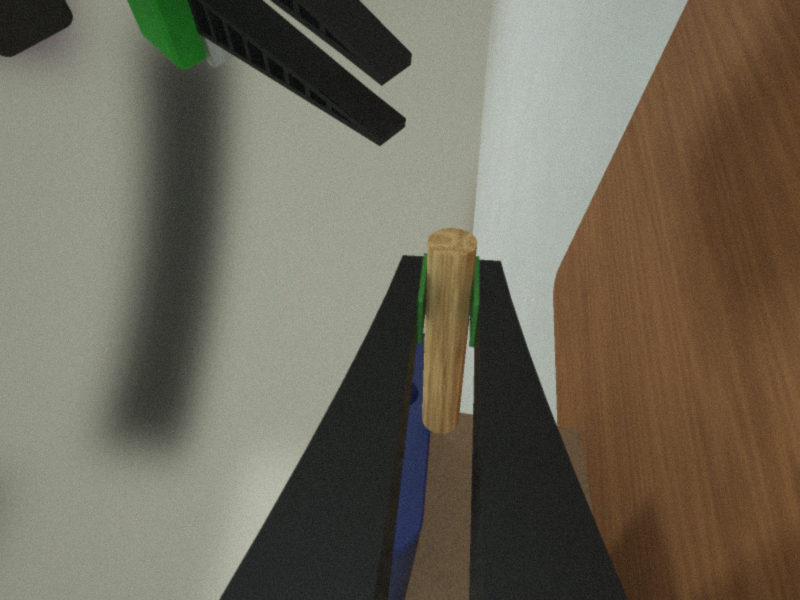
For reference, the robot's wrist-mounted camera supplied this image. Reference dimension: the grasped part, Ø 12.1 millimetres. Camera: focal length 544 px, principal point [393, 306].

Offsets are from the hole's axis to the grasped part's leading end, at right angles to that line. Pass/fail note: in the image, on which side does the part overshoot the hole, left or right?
Right

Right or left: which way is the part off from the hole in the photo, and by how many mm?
Right, 14.8 mm

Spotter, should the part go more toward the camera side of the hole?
No

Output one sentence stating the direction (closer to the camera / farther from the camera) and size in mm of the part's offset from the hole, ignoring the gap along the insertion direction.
The part is 11.7 mm closer to the camera.

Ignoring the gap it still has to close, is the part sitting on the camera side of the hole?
Yes

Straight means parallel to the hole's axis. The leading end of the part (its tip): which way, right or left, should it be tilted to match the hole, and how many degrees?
Left, 5°

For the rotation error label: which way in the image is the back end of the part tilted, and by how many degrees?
Left, 5°

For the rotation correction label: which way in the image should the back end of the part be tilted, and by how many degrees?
Right, 5°
